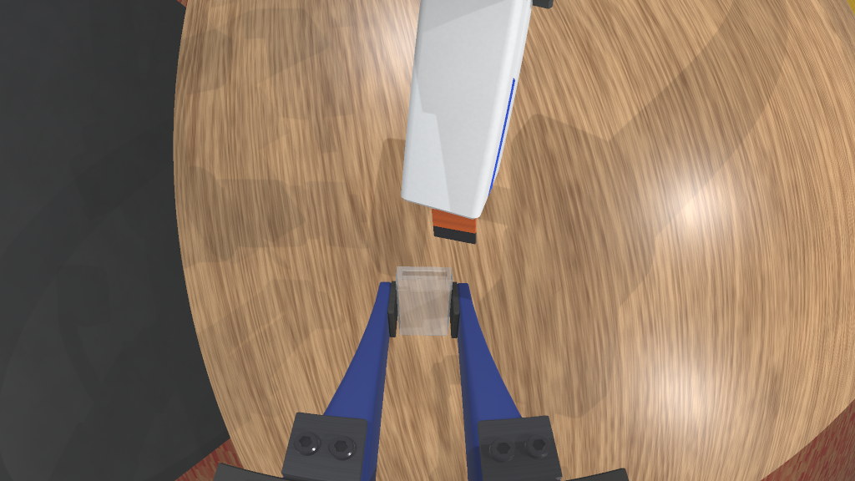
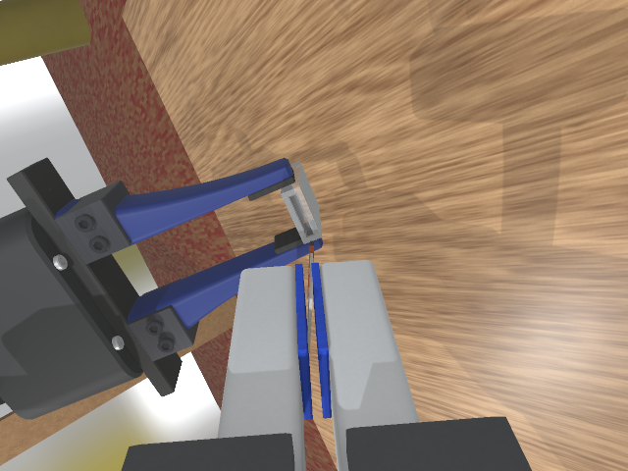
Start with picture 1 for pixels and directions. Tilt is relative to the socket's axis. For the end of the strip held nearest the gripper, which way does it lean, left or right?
left
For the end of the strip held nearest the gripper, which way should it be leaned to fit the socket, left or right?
right
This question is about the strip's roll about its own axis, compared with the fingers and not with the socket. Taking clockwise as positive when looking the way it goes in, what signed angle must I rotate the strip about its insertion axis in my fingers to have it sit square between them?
-6.4°
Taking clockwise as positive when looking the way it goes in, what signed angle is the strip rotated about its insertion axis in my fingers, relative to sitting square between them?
6.4°
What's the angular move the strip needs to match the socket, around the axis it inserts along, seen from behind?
25.2 degrees counterclockwise
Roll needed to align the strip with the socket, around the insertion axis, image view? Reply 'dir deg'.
ccw 25.2
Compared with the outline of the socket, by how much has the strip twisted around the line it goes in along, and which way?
Clockwise, 25.2°.
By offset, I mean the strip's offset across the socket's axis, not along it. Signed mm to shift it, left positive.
9.3 mm
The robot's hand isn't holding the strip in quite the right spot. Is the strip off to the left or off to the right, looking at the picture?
It's off to the right.
